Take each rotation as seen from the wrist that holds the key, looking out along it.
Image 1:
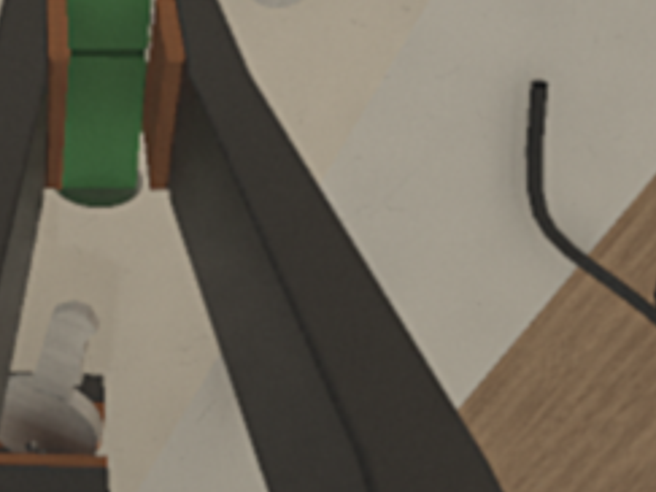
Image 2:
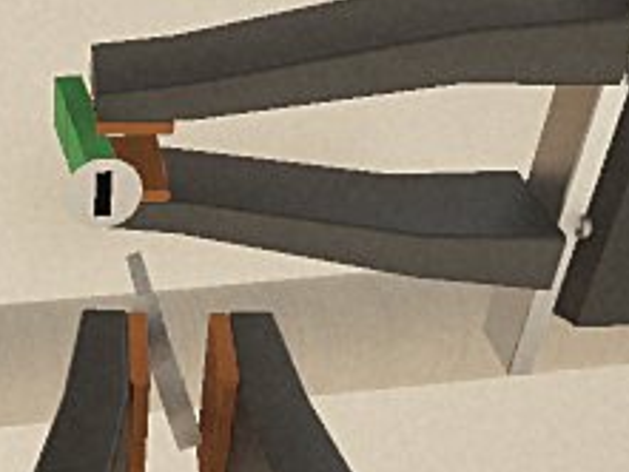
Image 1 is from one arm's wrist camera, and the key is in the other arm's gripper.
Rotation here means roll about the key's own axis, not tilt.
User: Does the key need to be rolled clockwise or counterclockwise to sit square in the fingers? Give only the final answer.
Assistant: Clockwise
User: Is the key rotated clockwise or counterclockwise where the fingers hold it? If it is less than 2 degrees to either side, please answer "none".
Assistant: Counterclockwise
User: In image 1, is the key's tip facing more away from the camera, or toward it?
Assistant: Toward
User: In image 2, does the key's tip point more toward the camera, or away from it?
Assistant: Away
